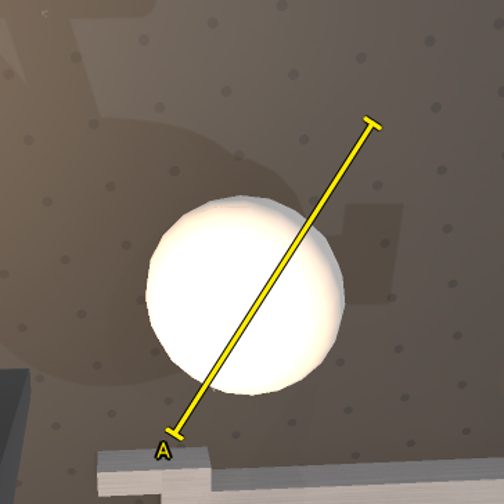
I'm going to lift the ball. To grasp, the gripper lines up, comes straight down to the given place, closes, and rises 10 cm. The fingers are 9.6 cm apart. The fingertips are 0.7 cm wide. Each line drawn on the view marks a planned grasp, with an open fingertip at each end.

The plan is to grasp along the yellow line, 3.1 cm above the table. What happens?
It's held firmly, and lifts cleanly.
